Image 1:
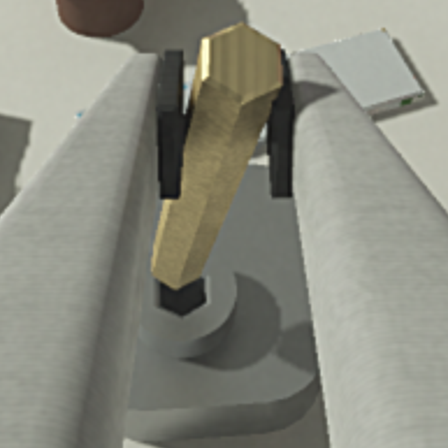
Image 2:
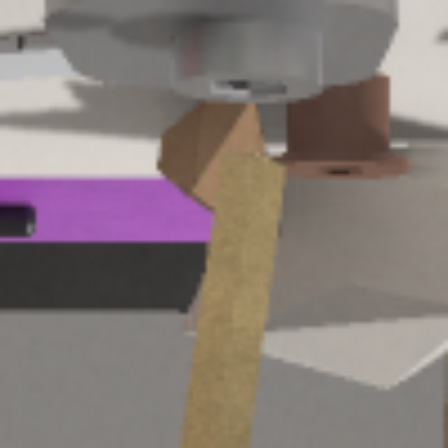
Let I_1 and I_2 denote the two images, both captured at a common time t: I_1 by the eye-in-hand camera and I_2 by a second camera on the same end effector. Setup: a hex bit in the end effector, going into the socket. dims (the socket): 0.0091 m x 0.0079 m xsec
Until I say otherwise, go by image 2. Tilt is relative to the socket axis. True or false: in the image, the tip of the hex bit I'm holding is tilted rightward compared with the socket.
True
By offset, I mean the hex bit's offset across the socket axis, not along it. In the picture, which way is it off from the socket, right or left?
right
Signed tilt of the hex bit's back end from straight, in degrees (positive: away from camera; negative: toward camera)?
-15.2°
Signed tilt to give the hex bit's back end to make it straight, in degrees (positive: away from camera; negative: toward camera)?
+15.2°
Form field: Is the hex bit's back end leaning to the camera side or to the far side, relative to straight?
The back end leans 15.2° to the camera side.
